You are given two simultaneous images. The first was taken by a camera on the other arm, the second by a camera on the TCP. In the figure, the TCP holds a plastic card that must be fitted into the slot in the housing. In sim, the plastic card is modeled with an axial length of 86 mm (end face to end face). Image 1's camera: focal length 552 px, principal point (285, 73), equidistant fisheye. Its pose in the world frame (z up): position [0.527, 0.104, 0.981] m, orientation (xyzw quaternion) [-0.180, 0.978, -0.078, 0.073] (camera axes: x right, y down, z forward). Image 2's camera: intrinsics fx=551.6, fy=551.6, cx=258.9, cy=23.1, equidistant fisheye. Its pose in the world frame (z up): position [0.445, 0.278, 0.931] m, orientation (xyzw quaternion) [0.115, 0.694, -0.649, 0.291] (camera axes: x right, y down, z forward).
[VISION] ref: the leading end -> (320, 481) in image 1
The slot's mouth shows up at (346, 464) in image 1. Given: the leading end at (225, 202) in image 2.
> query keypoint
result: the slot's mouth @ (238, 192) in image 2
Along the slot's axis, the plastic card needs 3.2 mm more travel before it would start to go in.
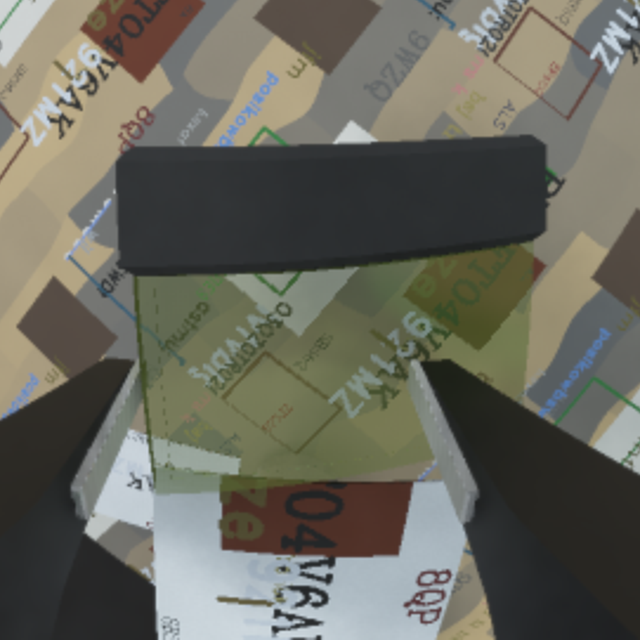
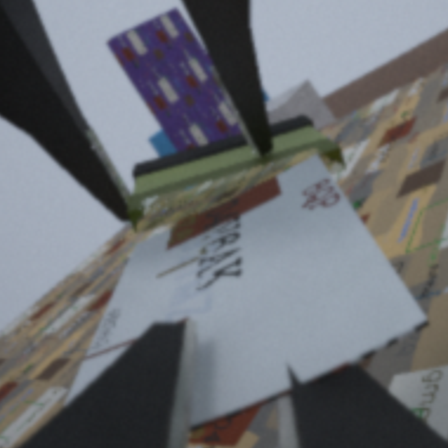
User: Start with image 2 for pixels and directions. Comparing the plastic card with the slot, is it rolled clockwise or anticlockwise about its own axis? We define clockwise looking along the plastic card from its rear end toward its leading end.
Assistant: Anticlockwise
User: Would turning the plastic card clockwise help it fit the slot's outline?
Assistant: Yes.
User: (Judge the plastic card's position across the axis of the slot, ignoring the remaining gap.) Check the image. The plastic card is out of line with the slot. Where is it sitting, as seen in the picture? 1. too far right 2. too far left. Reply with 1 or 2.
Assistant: 2
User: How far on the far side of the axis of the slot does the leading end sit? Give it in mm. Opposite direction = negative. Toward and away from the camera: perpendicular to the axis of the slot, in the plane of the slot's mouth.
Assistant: 1
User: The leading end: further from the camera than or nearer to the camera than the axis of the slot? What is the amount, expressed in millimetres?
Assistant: 1 mm further
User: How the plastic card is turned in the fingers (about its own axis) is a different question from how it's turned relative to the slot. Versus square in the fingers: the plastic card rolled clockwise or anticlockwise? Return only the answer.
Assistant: Anticlockwise
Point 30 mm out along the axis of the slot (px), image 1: (343, 584)
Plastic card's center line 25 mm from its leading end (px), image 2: (223, 238)
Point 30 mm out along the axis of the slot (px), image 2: (253, 231)
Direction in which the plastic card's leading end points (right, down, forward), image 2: [-0.04, 0.01, 1.00]
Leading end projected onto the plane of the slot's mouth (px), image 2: (224, 199)
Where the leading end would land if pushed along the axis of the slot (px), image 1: (320, 466)
